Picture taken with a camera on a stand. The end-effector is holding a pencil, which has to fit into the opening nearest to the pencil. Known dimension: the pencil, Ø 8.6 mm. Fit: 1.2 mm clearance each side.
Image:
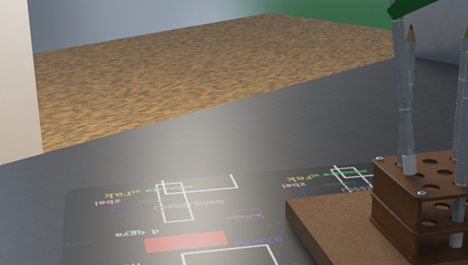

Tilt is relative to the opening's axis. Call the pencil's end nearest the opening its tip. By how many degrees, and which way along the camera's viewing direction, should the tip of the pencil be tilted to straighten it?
4° away from the camera
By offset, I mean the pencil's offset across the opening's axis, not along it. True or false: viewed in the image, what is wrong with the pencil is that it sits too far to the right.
False
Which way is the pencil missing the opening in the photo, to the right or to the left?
It's missing it to the left.
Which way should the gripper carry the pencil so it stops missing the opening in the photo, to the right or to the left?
It should carry it to the right.
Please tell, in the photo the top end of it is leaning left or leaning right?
left
